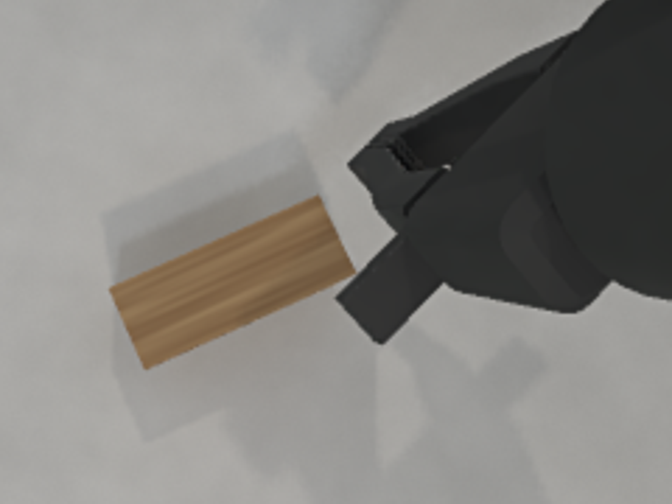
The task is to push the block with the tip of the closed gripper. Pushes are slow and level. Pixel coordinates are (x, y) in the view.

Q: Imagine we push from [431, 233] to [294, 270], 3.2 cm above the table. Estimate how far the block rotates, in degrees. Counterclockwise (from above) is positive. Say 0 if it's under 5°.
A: 0

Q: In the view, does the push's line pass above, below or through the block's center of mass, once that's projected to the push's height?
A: Through it
